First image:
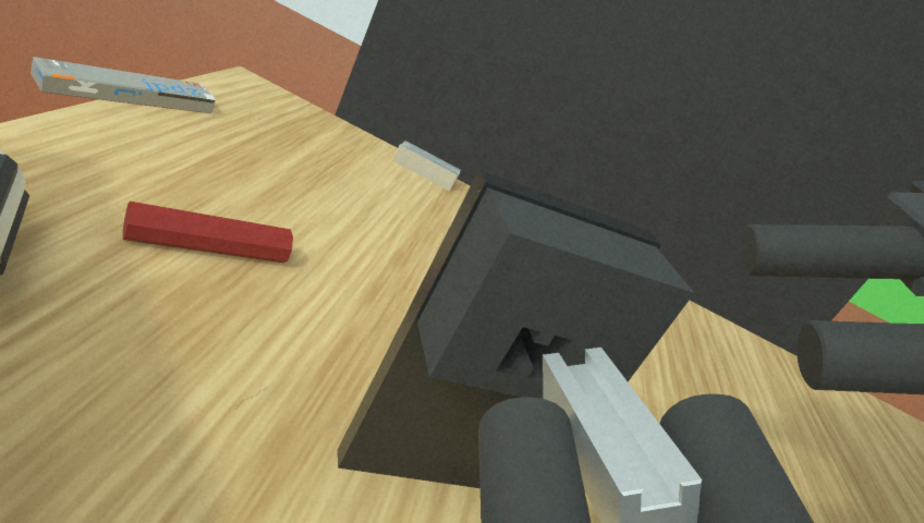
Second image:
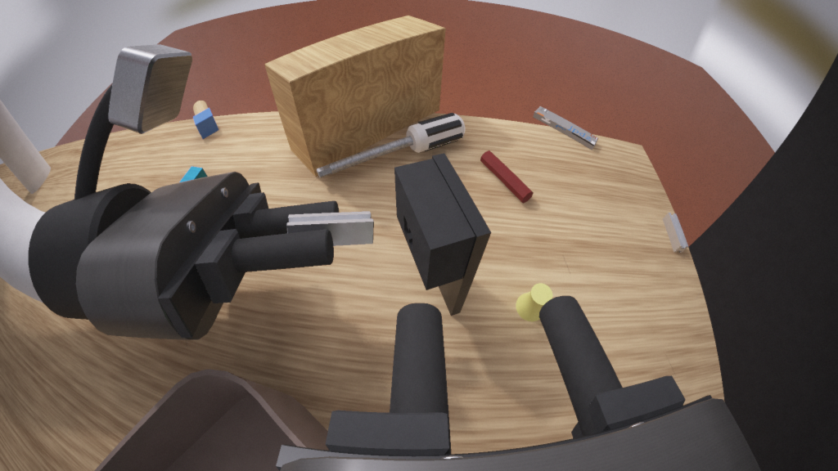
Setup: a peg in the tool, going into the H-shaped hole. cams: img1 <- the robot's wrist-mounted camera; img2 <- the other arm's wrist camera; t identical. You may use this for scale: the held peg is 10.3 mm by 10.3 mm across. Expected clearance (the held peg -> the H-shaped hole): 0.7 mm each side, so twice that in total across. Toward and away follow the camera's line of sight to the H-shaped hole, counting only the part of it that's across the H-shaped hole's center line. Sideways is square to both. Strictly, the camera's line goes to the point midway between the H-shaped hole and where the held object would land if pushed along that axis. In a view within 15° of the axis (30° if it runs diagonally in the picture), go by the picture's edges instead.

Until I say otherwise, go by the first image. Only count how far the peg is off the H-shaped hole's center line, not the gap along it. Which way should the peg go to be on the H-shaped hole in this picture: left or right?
left
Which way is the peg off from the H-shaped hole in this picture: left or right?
right
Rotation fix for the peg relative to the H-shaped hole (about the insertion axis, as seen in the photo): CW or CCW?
CW
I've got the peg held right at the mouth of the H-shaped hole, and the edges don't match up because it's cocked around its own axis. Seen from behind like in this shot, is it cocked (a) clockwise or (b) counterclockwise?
b
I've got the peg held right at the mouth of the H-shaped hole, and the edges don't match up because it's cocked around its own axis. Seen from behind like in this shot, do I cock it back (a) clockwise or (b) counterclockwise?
a
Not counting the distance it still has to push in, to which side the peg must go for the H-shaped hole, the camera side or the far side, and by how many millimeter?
To the far side, 7.3 mm.
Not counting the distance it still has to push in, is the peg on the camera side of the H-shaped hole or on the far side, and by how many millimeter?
On the camera side, 7.3 mm.
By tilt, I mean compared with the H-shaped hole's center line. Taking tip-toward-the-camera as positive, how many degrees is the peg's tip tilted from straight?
-13 degrees
